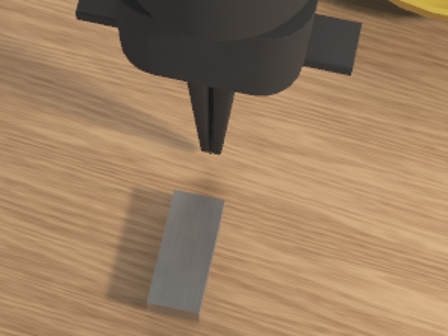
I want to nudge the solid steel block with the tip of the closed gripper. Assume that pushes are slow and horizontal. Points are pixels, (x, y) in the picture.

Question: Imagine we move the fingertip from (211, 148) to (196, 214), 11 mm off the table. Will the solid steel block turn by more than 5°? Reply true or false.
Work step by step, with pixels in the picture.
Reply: In the picture, it goes mostly down.
The center of mass is at (186, 256).
The push's line passes through the center of mass.
Pushing down, through the center of mass, slides it with almost no turn.
Answer: false
